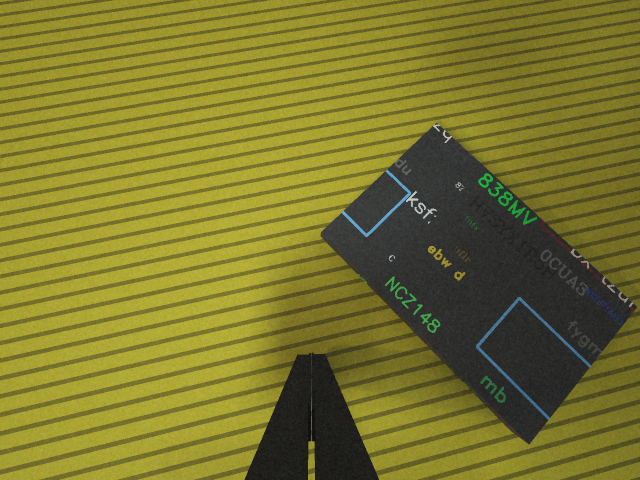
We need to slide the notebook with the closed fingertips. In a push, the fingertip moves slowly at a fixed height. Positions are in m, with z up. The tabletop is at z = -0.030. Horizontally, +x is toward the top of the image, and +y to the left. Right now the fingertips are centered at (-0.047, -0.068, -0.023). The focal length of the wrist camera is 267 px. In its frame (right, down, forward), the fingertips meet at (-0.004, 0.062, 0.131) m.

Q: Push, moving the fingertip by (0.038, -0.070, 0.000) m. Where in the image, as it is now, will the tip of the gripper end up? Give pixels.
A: (446, 287)

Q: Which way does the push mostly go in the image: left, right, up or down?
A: right

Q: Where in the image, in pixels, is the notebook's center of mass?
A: (471, 269)

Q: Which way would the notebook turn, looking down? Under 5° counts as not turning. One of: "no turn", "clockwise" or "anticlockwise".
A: no turn
